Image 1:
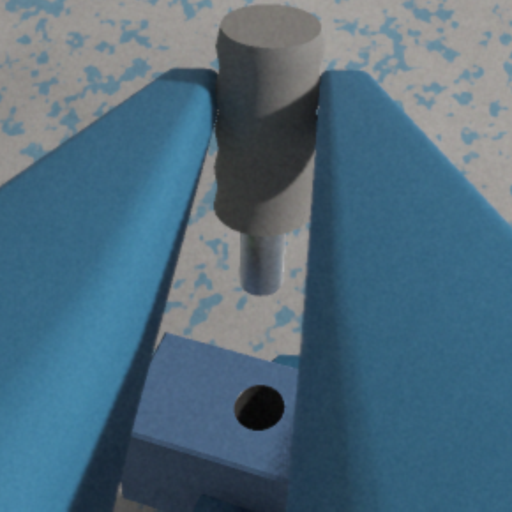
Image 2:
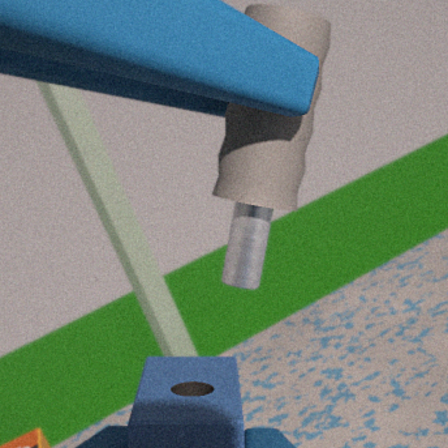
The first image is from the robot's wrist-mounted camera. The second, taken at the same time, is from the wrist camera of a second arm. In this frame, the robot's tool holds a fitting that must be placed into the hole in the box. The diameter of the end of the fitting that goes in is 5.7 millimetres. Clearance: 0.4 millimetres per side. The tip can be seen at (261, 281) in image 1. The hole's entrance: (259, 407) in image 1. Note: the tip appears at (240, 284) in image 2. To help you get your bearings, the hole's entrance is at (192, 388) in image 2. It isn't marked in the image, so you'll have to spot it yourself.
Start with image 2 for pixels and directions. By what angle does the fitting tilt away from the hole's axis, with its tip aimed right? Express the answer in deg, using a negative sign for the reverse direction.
-10
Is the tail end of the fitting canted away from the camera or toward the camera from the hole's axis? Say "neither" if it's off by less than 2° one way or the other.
neither
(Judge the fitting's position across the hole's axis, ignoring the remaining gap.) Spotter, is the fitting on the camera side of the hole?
No
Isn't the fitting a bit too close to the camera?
No
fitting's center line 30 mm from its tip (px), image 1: (269, 76)
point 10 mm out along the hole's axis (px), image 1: (258, 359)
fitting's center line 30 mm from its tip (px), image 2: (278, 69)
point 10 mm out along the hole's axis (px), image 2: (191, 324)
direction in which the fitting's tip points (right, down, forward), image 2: [-0.18, 0.94, 0.28]
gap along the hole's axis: 15.6 mm
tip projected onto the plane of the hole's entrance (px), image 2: (238, 383)
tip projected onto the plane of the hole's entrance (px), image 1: (262, 358)
